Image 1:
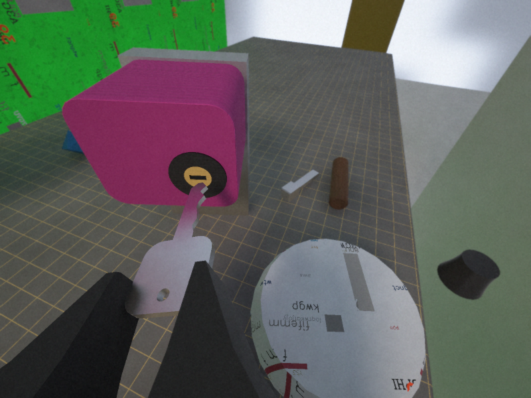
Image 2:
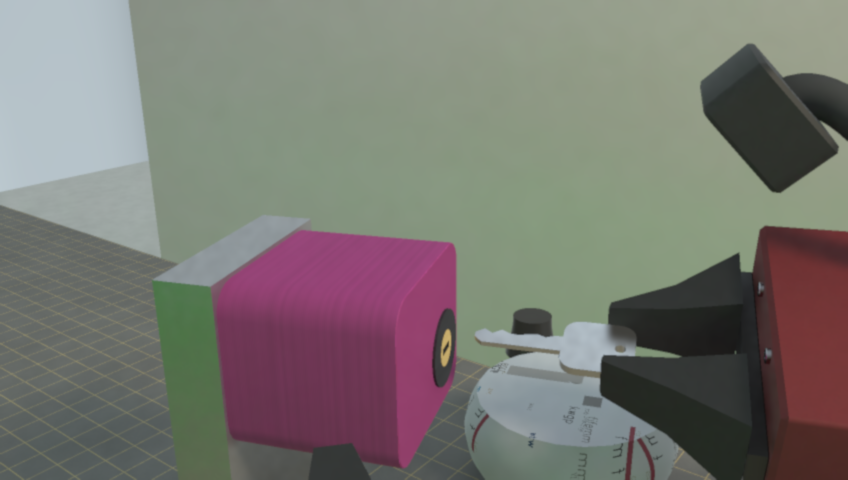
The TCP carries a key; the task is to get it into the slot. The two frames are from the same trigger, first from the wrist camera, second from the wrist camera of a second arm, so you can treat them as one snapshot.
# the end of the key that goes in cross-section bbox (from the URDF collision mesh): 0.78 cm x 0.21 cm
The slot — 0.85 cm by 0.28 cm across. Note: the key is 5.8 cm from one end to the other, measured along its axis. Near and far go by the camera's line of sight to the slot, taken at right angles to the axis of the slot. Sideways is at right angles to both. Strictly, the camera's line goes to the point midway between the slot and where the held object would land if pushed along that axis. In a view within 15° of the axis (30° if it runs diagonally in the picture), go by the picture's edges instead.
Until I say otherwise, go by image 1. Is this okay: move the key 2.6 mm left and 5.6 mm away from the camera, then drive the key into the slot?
Not yet. Roll the key 15° clockwise, as seen from its rear end. Then make that move, and guide it straight in.
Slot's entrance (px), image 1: (197, 177)
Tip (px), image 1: (201, 184)
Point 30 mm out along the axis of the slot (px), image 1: (182, 222)
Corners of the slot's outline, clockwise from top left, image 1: (189, 175), (205, 175), (206, 179), (190, 179)
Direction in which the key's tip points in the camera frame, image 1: [0.00, -0.69, 0.73]
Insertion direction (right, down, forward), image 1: [0.00, -0.69, 0.73]
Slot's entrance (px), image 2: (446, 347)
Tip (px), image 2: (475, 335)
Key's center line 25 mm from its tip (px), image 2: (542, 343)
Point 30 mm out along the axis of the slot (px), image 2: (525, 357)
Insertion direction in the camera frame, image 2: [-0.96, -0.08, 0.28]
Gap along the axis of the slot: 10.1 mm
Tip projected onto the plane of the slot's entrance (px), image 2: (449, 332)
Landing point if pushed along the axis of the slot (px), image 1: (205, 171)
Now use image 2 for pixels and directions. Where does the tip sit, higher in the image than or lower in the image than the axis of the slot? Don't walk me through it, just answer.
Higher
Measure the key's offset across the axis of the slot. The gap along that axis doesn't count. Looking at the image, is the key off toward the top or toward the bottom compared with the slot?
It's off toward the top of the image.
